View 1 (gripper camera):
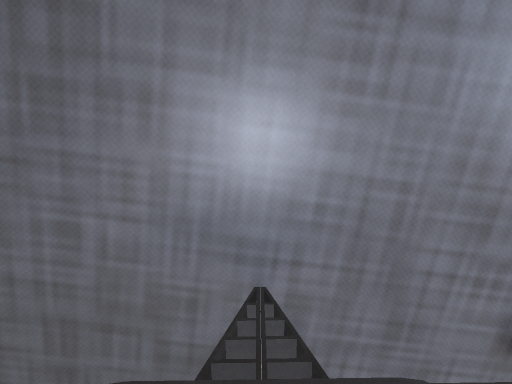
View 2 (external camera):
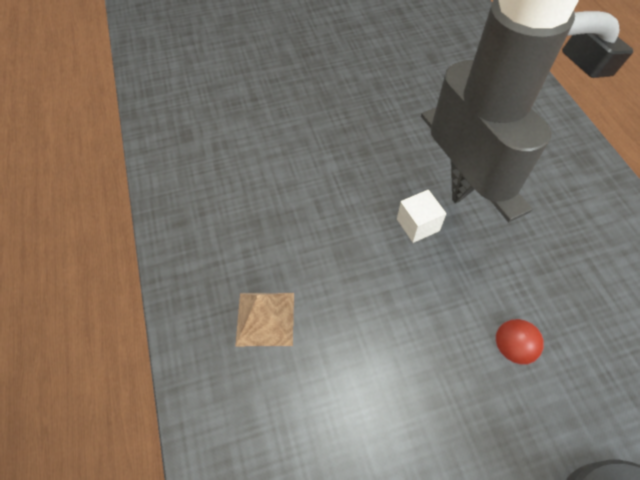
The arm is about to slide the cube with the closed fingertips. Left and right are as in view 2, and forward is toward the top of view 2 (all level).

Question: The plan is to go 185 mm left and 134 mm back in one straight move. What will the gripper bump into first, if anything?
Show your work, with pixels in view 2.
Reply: Path of the gripper's tip: (455, 200) to (261, 331)
Height above the table: 4 mm to 4 mm
After 27 mm, a finger hits the cube at (436, 200).
Answer: The cube
